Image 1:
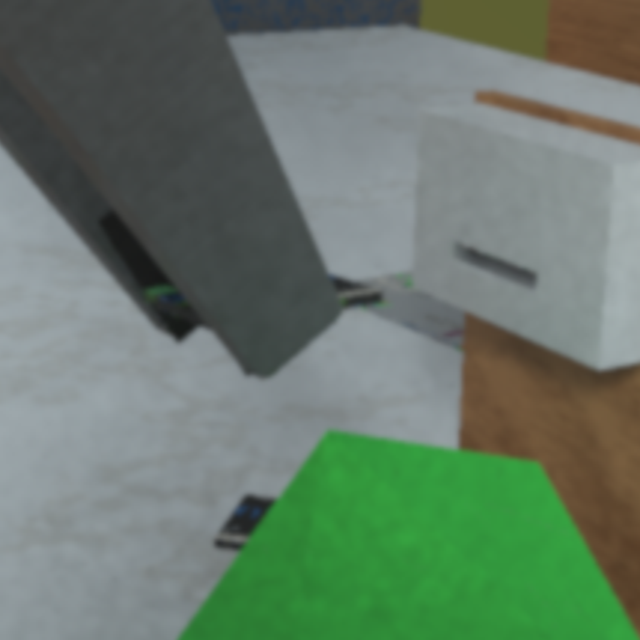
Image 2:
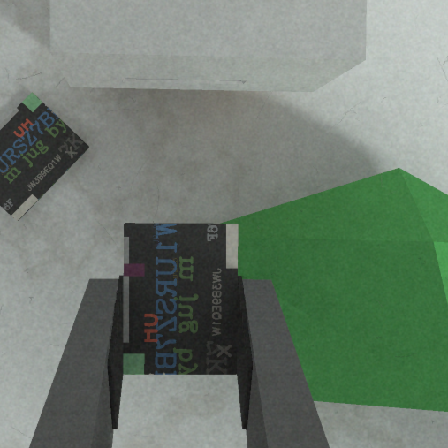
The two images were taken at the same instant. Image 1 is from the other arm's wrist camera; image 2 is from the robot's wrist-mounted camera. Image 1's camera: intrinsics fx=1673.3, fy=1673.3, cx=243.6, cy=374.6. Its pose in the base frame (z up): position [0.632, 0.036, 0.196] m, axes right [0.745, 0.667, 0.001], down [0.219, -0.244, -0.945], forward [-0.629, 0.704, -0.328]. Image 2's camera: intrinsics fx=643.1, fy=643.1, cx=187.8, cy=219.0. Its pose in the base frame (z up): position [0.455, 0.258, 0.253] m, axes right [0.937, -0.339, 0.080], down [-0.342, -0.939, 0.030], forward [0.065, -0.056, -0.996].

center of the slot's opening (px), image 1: (491, 266)
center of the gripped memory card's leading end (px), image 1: (345, 283)
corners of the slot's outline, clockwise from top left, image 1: (451, 242), (534, 275), (533, 292), (450, 258)
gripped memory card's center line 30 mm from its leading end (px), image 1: (186, 307)
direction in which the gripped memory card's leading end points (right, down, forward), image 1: [0.88, -0.15, 0.44]
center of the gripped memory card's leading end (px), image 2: (180, 223)
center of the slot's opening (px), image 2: (184, 81)
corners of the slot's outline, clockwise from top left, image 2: (124, 78), (243, 81), (241, 83), (125, 81)
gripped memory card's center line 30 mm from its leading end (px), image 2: (180, 364)
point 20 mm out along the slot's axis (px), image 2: (183, 176)
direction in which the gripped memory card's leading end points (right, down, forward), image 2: [0.01, -1.00, -0.03]
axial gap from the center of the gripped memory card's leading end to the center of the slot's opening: 30.0 mm
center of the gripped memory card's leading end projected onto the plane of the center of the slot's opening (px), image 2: (181, 80)
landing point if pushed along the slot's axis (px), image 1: (489, 262)
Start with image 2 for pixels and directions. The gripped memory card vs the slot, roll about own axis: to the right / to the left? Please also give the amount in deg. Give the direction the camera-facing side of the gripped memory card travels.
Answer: left, 4 deg
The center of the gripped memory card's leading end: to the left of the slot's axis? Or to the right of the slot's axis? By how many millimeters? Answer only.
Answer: left, 0.5 mm
